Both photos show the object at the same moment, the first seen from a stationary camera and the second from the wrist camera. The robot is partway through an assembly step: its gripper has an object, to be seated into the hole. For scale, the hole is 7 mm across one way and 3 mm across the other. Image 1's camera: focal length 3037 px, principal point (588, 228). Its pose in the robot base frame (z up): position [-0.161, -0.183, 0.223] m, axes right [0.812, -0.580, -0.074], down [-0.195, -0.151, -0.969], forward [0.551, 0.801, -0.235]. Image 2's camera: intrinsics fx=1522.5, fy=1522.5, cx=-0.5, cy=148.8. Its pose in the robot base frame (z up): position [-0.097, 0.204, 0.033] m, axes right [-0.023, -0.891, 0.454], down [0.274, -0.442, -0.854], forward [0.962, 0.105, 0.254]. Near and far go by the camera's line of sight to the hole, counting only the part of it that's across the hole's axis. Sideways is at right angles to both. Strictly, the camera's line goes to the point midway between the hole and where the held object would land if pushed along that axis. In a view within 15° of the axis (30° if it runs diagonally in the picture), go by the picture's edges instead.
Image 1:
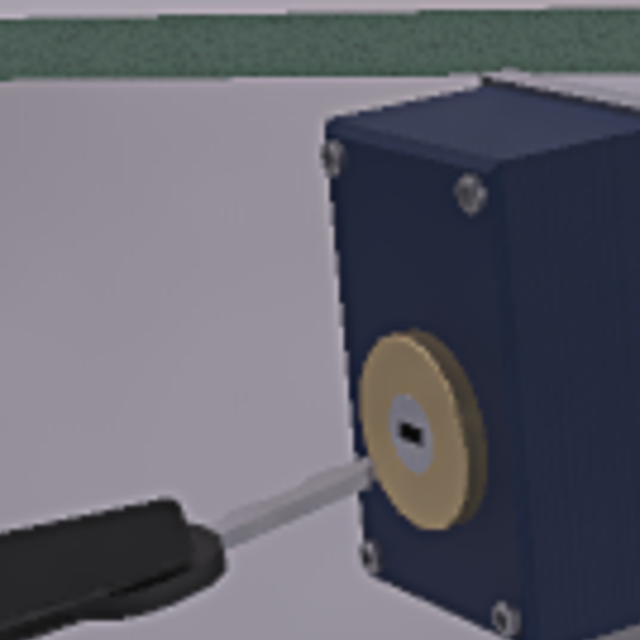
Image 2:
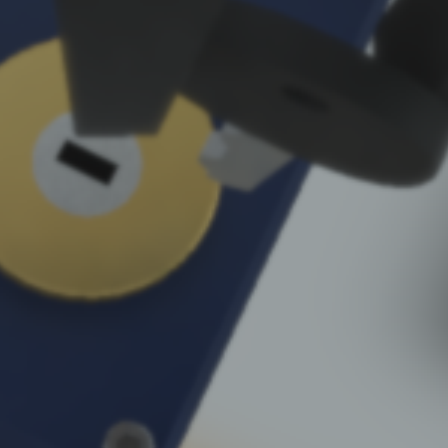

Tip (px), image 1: (371, 467)
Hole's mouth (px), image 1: (411, 433)
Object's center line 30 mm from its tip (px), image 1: (203, 540)
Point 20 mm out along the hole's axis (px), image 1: (301, 463)
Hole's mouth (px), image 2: (87, 162)
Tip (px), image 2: (220, 169)
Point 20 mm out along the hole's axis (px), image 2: (102, 111)
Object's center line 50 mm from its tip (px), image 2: (321, 72)
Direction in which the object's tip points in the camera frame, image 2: [0.00, 0.15, 0.99]
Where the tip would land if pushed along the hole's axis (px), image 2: (198, 204)
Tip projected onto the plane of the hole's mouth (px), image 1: (457, 442)

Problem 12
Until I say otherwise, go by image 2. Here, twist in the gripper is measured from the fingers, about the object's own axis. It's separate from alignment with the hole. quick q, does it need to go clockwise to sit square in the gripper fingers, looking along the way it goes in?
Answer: no

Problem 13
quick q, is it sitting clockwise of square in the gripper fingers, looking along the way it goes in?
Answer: yes

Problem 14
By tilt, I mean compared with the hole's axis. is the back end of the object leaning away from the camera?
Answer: no

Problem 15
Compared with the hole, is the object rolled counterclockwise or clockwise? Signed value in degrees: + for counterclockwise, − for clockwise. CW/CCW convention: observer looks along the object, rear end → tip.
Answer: 0.7

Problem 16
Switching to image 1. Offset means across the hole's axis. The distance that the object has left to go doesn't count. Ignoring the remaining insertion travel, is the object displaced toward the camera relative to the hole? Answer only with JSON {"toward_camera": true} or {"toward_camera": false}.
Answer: {"toward_camera": true}

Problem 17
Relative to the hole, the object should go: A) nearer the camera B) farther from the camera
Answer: B
